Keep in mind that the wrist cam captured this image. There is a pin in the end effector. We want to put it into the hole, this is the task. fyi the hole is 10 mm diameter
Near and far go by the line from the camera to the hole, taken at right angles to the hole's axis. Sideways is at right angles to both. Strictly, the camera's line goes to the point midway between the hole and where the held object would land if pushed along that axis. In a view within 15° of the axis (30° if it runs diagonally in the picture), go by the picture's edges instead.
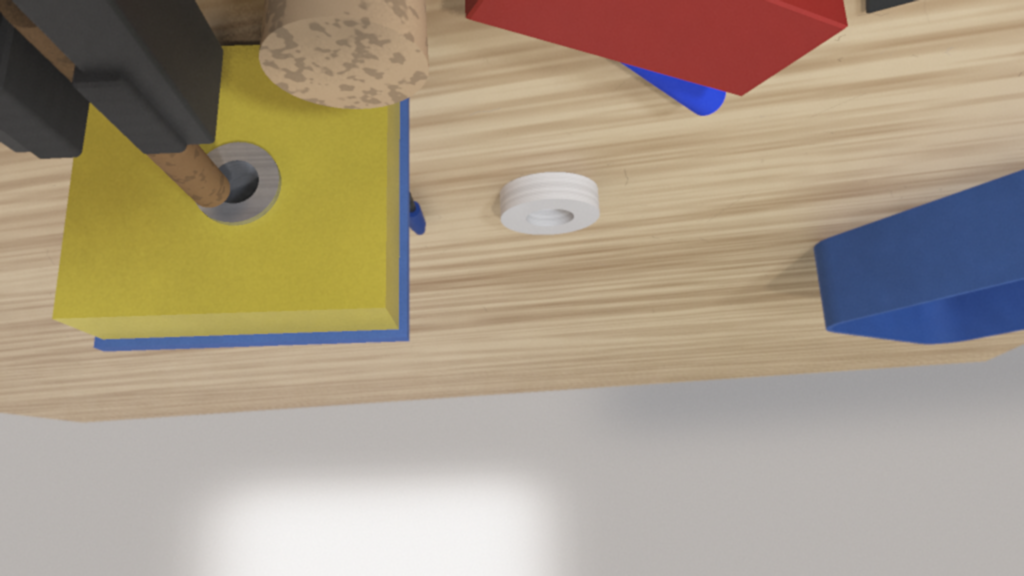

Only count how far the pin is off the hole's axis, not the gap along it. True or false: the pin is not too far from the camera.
True
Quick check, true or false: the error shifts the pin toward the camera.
True
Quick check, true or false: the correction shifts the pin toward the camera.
False
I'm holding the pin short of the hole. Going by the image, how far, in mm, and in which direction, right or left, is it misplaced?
4.8 mm, left
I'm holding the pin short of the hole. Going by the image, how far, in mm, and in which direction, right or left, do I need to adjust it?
4.8 mm, right
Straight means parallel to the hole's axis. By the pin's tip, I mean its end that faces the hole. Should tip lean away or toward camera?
toward
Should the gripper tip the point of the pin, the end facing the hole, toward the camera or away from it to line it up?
Toward the camera
